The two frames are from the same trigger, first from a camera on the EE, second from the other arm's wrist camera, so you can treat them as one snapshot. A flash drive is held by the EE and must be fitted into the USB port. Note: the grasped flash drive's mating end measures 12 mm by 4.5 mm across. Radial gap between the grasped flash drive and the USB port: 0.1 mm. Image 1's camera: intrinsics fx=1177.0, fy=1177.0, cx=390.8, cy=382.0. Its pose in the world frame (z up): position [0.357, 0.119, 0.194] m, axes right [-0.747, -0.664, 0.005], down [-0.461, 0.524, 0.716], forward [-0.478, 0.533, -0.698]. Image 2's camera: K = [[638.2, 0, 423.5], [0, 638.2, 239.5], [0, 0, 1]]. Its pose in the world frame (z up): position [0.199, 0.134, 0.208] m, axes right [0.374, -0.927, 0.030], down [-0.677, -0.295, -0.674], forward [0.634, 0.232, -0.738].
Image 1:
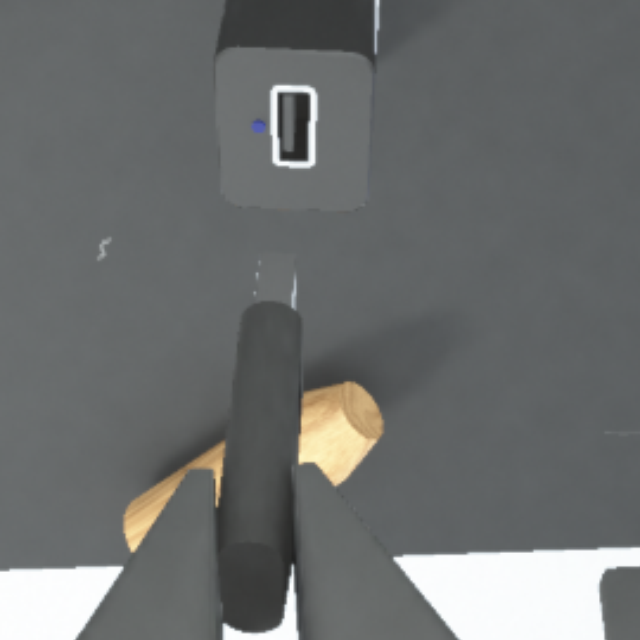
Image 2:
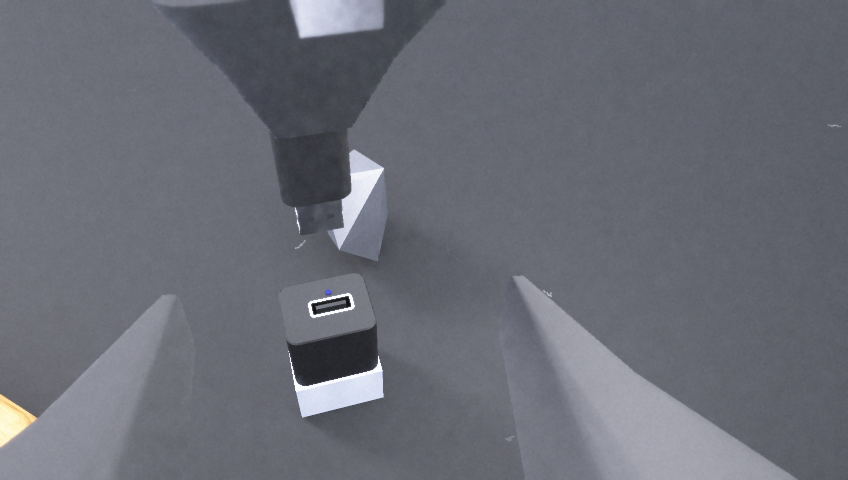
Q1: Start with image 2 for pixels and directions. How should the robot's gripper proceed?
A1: It's lined up and straight, so push it straight in.

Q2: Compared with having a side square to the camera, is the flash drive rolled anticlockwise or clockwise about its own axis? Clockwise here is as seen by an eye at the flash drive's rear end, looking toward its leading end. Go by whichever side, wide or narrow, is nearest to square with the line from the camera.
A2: Anticlockwise
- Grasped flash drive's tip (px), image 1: (278, 288)
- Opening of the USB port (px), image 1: (293, 127)
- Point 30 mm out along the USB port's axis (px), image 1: (281, 257)
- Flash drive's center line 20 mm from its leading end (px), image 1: (268, 403)
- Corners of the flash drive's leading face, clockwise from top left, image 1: (259, 250), (296, 252), (296, 323), (262, 322)
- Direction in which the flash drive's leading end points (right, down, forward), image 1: [-0.01, -0.71, 0.70]
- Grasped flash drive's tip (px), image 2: (321, 226)
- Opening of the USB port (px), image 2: (331, 305)
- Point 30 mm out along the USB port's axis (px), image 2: (323, 241)
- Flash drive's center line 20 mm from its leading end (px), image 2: (314, 171)
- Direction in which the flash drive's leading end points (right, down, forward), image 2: [-0.03, 0.67, 0.74]
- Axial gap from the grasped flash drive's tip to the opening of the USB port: 36.1 mm
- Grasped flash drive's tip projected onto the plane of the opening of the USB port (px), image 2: (331, 305)
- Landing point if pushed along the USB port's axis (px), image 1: (294, 127)

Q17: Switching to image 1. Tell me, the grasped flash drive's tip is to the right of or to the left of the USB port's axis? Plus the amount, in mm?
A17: 0.0 mm
